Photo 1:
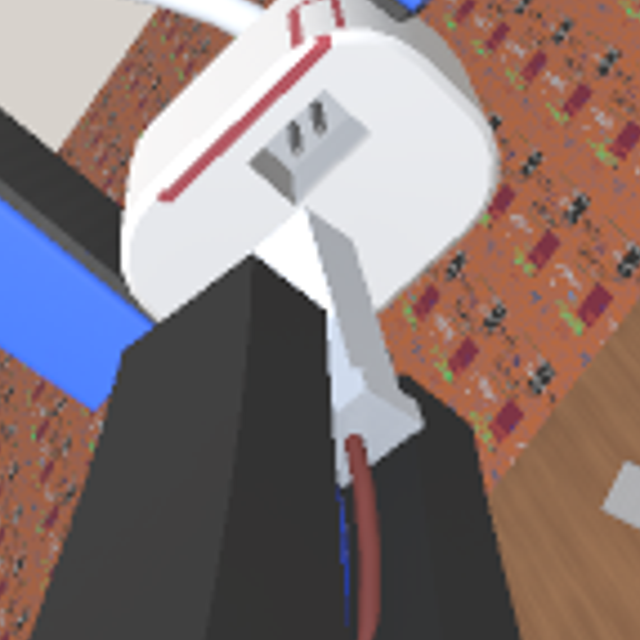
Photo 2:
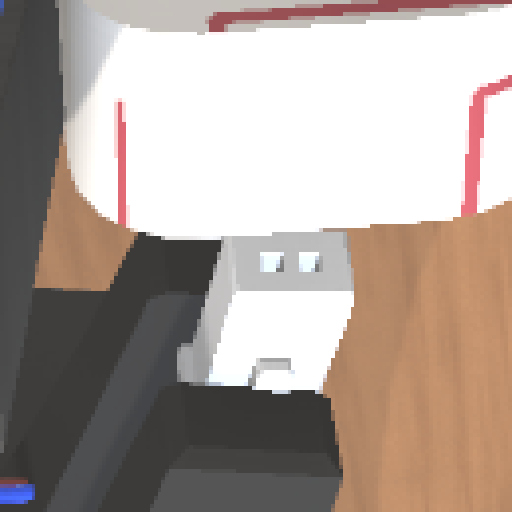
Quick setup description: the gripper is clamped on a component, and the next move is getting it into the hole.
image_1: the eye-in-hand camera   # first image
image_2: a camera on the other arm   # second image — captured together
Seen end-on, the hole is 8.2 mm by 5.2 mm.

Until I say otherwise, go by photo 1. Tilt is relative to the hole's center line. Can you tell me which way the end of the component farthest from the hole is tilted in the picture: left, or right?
Right
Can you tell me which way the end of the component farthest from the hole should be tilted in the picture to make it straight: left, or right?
Left
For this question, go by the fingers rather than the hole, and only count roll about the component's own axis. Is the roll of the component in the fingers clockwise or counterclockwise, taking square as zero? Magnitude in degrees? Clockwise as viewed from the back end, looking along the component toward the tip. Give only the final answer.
0 degrees
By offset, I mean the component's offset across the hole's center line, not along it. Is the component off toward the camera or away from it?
away
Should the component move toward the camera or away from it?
toward
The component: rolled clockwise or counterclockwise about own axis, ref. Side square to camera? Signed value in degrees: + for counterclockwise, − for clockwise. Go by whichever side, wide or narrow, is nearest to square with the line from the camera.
33
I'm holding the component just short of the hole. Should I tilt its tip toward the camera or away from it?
Away from the camera.
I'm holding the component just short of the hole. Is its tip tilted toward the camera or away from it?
Toward the camera.
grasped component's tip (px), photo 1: (287, 255)
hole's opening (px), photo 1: (309, 148)
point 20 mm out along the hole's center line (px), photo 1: (326, 262)
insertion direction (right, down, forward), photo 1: [-0.06, -0.34, 0.94]
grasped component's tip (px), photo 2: (291, 261)
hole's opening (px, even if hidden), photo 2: (371, 163)
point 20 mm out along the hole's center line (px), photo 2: (359, 389)
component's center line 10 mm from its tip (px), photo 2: (266, 335)
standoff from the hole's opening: 9.4 mm
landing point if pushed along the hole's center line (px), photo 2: (294, 152)
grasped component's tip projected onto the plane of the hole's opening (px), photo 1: (282, 203)
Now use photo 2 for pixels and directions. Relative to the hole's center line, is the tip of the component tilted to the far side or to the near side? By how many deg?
near side, 16 degrees
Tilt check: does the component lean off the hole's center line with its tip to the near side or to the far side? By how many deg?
near side, 16 degrees
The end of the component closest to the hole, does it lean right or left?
It leans right.
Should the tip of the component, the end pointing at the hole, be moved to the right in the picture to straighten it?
No
